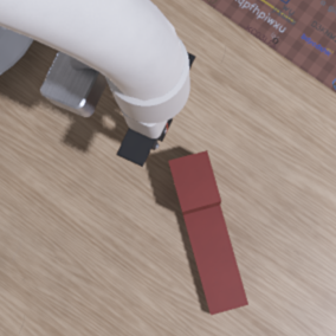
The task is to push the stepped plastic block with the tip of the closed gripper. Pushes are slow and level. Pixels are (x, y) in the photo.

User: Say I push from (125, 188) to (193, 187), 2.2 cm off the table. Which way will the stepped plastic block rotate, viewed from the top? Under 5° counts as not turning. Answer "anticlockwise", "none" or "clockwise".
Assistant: clockwise

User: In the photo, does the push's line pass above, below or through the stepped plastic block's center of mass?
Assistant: Above it

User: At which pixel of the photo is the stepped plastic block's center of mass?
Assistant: (203, 214)

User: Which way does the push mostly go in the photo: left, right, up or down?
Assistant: right
